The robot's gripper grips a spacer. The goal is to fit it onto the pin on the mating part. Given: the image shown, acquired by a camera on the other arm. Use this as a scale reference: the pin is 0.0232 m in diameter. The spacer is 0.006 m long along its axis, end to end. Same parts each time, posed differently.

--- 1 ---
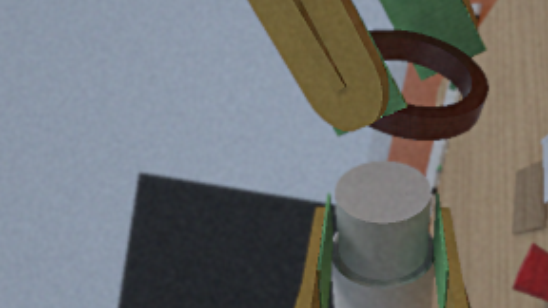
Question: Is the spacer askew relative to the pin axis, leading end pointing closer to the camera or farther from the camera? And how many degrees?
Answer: 3° farther

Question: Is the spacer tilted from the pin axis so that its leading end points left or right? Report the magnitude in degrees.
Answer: 11° left
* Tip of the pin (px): (383, 190)

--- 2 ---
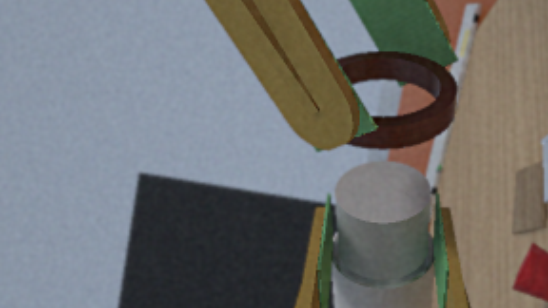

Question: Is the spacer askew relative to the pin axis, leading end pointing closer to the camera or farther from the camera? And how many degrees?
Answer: 0°

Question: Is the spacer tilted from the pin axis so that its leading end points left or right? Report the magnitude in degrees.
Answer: 0°
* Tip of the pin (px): (383, 190)

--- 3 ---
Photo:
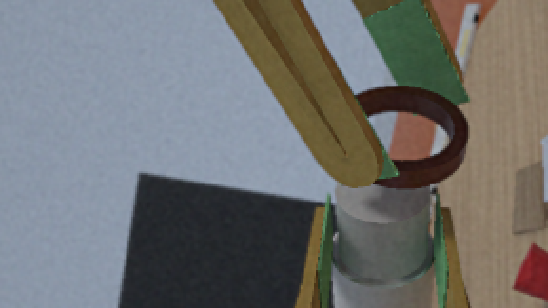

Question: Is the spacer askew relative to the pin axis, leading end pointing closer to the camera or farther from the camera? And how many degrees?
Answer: 5° farther

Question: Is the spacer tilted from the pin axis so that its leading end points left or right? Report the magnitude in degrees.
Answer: 3° left
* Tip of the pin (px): (383, 190)

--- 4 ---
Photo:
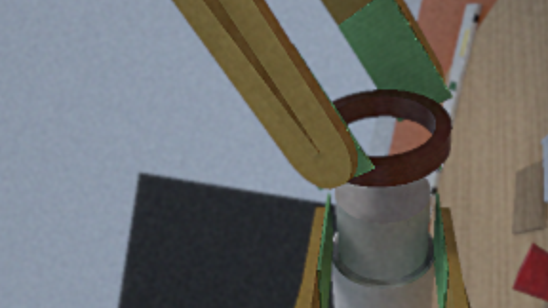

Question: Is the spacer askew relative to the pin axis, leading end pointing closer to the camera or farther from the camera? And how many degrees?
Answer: 1° closer

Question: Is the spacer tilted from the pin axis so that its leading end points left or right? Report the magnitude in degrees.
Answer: 2° right
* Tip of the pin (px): (383, 190)

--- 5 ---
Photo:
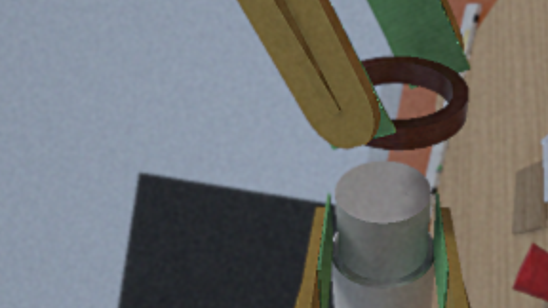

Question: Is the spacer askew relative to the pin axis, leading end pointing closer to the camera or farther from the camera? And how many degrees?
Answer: 0°

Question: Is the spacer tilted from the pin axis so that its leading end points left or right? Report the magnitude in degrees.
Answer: 0°
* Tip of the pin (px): (383, 190)
